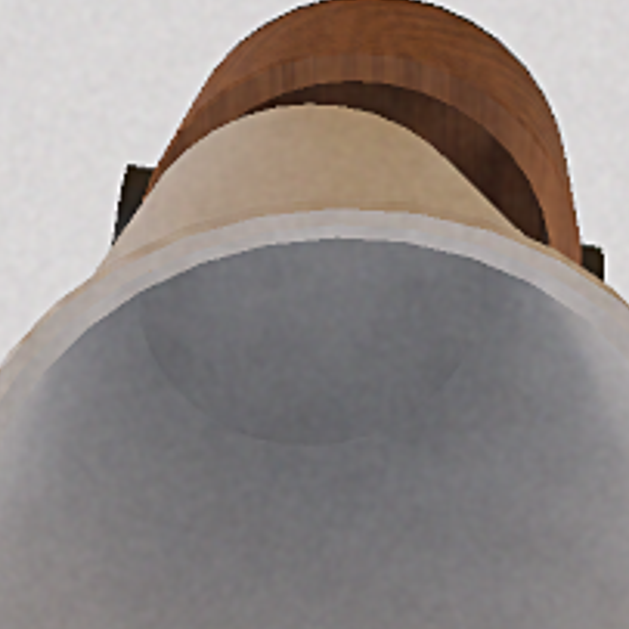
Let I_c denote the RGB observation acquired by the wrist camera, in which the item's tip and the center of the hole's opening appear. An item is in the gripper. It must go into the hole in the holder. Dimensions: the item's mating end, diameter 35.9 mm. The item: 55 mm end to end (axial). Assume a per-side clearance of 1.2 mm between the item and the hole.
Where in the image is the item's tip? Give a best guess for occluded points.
(310, 286)
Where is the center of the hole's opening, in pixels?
(354, 274)
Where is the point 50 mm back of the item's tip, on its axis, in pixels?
(333, 553)
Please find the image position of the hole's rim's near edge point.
(395, 85)
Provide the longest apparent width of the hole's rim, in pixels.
388 px
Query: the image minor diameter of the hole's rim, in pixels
362 px
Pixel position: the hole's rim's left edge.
(165, 234)
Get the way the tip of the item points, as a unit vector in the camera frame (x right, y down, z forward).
[-0.02, -0.46, 0.89]
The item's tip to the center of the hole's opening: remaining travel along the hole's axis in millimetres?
3 mm
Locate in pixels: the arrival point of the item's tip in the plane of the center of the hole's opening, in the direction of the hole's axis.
(312, 276)
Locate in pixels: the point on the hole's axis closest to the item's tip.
(353, 284)
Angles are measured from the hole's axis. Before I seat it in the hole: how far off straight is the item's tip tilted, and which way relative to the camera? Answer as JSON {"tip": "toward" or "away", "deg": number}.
{"tip": "away", "deg": 2}
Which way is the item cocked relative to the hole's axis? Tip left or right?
Left
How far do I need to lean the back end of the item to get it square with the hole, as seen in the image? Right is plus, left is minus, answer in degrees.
-7°
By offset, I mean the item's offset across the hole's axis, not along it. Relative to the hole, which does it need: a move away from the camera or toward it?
toward
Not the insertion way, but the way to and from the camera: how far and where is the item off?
1 mm too far from the camera
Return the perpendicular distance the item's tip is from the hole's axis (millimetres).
4 mm
